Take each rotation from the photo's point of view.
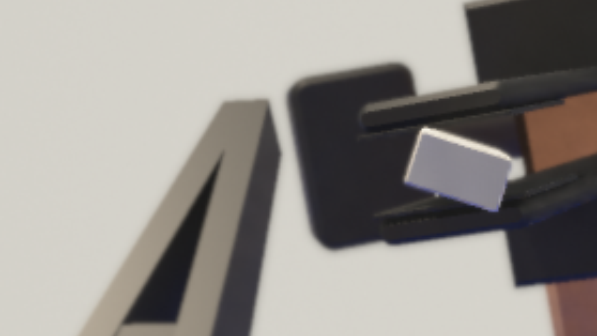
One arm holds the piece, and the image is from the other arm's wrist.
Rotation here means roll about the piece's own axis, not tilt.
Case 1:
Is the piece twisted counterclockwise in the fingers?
no
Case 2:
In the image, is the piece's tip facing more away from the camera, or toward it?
toward
